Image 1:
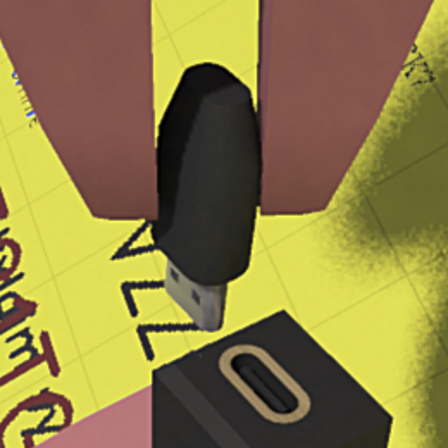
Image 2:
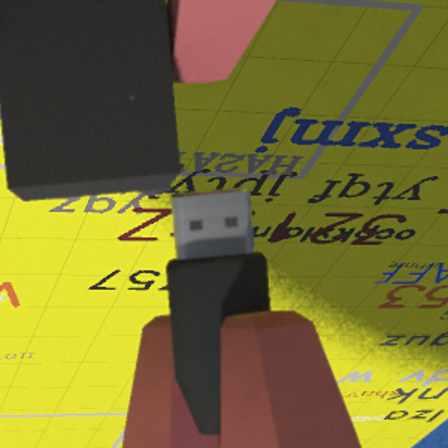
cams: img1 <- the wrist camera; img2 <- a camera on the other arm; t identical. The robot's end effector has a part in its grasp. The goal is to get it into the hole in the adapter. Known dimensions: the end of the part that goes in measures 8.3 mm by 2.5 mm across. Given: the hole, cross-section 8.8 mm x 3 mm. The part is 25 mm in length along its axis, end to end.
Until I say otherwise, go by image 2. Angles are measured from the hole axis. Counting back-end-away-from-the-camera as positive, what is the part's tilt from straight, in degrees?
4 degrees
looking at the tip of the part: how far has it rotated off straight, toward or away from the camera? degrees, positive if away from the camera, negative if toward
-4°
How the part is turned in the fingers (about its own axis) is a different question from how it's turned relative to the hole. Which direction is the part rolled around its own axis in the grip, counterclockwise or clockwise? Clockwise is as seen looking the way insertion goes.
Counterclockwise
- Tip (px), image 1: [193, 307]
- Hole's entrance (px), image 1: [264, 383]
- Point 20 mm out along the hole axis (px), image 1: [278, 218]
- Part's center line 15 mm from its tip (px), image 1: [206, 183]
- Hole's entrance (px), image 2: [100, 194]
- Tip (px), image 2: [210, 191]
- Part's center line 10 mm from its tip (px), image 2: [217, 285]
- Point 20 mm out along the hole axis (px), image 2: [117, 384]
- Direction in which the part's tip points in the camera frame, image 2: [-0.09, -0.99, -0.13]
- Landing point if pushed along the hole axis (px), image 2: [209, 184]
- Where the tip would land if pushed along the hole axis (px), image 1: [193, 312]
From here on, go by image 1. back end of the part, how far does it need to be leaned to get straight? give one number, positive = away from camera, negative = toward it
-2°
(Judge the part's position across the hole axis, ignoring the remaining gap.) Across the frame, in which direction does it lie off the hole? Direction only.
left
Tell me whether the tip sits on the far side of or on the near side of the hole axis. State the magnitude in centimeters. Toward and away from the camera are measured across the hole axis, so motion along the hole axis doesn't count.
Far side, 0.89 cm
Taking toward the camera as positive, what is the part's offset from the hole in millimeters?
-8.9 mm
